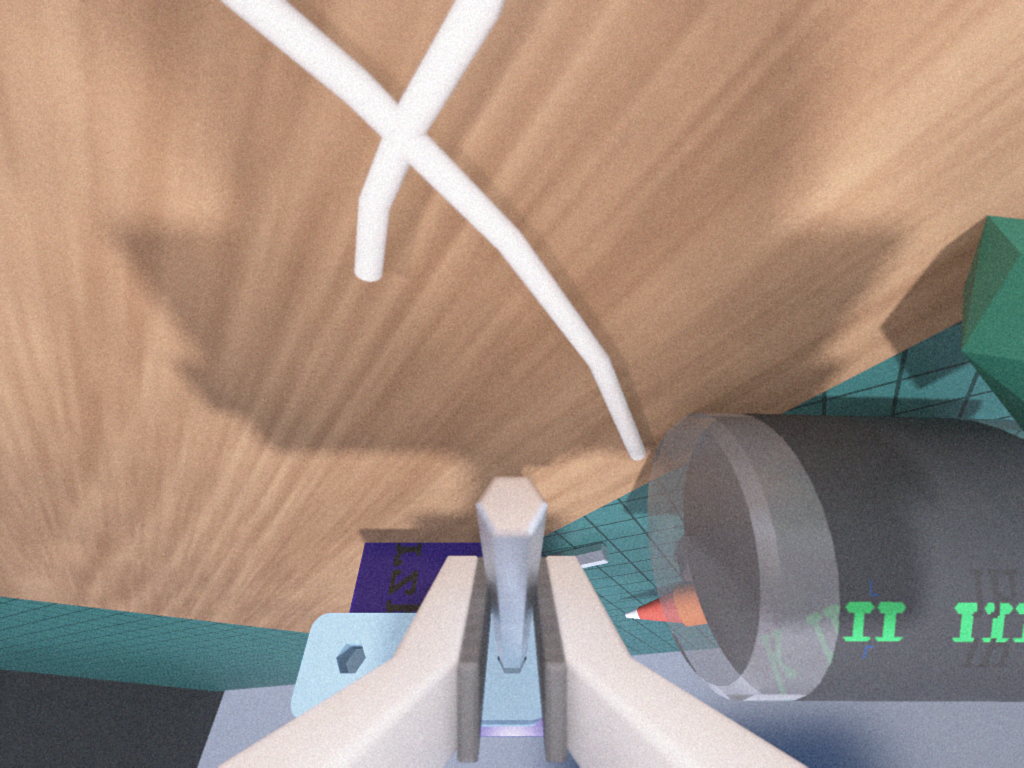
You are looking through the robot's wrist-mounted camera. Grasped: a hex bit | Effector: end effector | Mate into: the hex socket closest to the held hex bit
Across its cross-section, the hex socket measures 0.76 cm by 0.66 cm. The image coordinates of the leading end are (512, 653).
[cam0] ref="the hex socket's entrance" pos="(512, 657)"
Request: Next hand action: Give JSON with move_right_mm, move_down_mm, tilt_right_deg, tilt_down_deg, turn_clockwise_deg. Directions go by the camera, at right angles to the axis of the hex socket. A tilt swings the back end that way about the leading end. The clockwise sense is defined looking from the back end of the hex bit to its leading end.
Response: {"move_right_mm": 0.0, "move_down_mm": 0.0, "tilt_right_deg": 0, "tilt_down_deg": 0, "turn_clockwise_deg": 0}
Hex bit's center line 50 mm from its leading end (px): (511, 594)
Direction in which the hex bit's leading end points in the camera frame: [0.00, 0.66, 0.75]
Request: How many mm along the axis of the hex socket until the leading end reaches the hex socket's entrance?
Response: Can't tell exactly from nearly end-on: probably 0 to 10 mm. A look from the side would help.
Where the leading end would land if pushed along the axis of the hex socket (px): (512, 657)
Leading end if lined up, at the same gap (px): (512, 653)
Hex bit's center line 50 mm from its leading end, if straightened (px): (512, 595)
